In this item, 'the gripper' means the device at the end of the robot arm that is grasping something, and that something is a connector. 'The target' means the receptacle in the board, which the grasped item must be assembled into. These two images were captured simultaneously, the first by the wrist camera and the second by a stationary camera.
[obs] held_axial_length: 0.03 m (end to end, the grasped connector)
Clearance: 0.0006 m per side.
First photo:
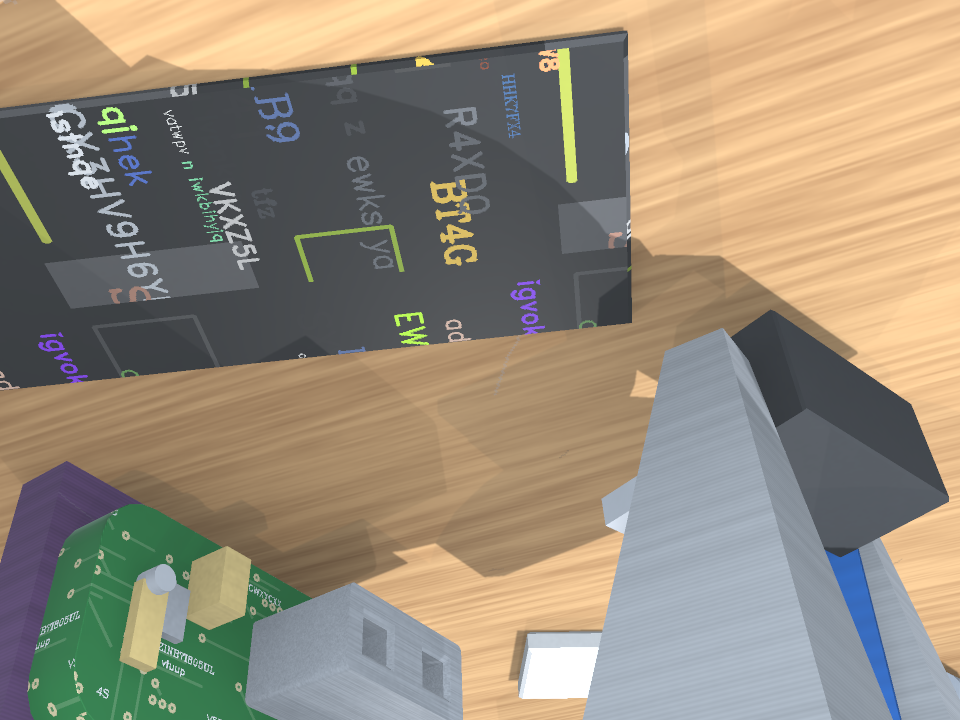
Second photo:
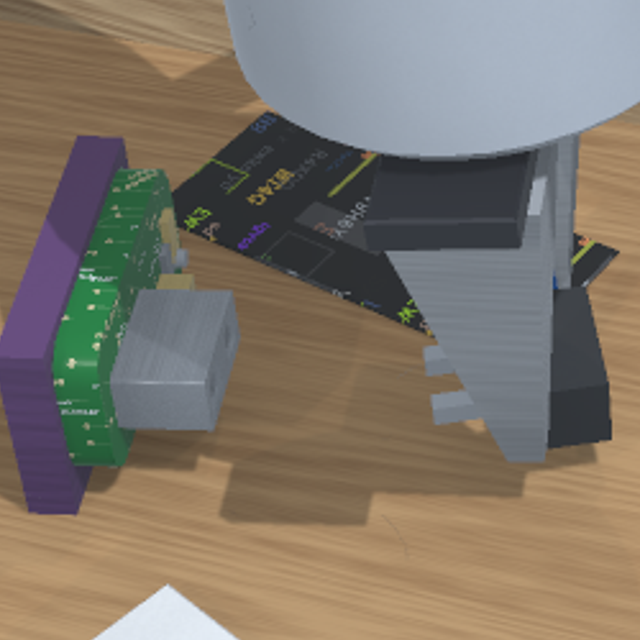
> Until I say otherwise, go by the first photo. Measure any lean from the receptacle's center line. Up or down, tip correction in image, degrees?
Up 9°

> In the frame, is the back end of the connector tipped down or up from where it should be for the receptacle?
up

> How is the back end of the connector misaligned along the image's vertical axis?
Tilted up

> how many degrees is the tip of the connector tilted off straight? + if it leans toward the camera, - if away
-12°

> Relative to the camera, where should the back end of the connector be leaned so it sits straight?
Away from the camera

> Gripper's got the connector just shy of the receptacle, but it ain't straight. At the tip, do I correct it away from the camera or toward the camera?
Toward

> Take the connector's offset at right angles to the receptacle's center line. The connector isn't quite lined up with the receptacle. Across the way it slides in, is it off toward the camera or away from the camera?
away

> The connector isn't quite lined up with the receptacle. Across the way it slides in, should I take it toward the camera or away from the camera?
toward

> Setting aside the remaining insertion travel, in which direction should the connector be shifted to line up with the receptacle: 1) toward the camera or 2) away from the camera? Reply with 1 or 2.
1

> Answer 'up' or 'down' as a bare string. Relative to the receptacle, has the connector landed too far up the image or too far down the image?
up

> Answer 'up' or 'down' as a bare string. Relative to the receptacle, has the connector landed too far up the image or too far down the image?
up

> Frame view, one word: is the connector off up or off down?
up
